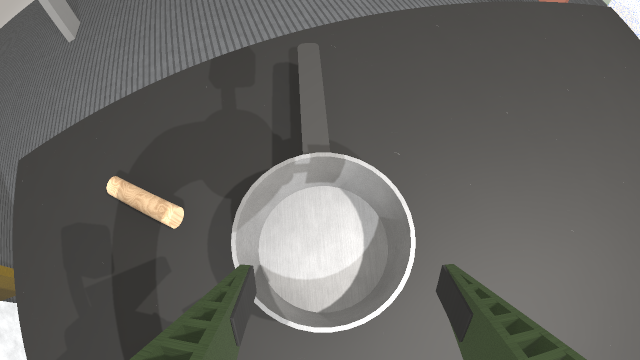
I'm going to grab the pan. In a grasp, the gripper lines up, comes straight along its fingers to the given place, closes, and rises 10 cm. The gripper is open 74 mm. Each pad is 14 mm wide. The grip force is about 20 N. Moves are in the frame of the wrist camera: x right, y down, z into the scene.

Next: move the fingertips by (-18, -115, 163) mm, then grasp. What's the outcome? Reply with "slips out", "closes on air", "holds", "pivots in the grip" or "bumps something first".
pivots in the grip

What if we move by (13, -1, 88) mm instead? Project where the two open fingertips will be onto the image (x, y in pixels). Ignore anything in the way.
(301, 236) and (408, 236)

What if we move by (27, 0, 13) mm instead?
(323, 270) and (479, 264)

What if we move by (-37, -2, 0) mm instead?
(173, 268) and (350, 279)

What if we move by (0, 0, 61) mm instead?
(276, 246) and (400, 246)
